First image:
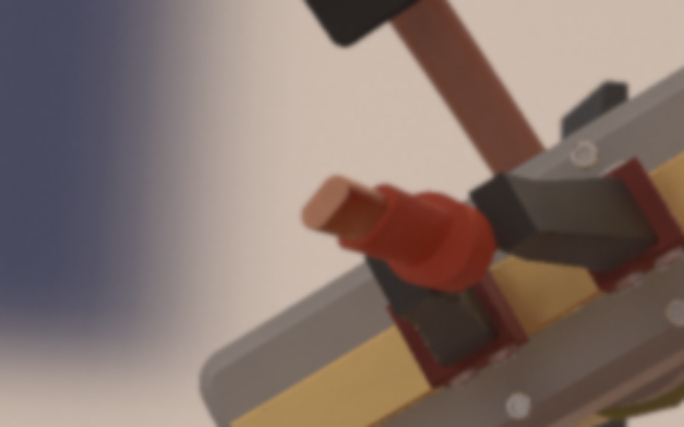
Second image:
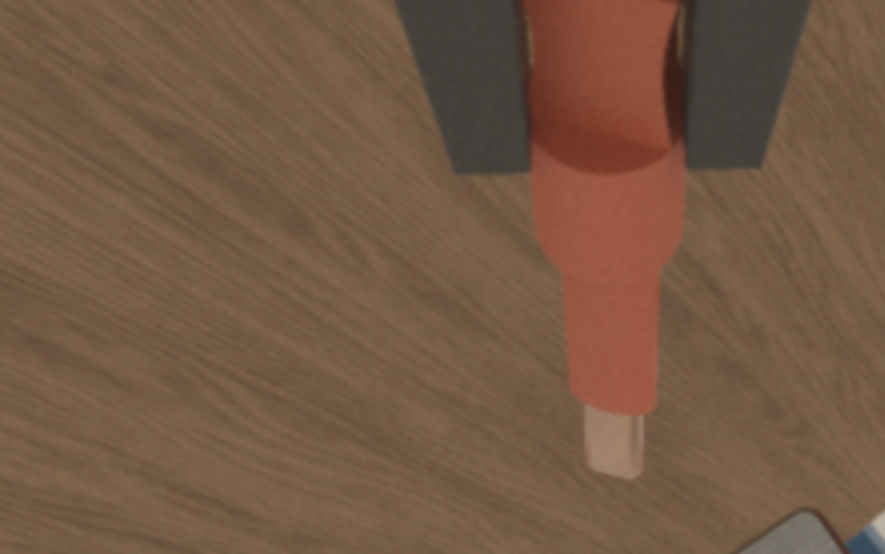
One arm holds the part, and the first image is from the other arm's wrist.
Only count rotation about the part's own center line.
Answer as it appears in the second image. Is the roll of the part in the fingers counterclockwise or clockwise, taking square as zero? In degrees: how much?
Clockwise, 19°
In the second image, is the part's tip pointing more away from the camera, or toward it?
Away
